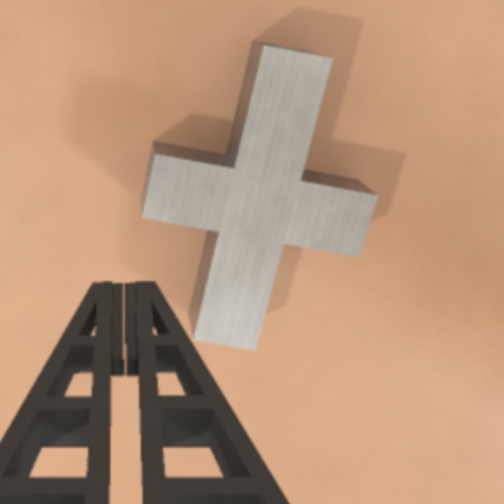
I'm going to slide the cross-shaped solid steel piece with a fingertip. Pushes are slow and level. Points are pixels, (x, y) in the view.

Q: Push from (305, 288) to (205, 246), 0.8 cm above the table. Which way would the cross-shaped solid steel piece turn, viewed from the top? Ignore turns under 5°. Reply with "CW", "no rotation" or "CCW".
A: CW
